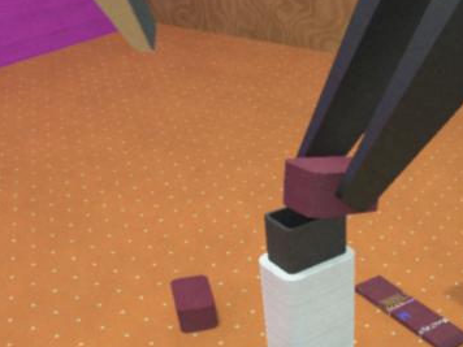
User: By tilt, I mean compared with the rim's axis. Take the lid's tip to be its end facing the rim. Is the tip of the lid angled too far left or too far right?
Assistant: Too far left
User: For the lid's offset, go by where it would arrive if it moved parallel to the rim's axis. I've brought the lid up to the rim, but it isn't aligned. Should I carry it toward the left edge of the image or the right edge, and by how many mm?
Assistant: The left edge, 10.4 mm
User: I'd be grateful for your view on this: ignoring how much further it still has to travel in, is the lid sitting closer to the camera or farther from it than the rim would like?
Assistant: closer
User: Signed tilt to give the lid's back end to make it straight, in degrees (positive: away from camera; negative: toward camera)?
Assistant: -11°
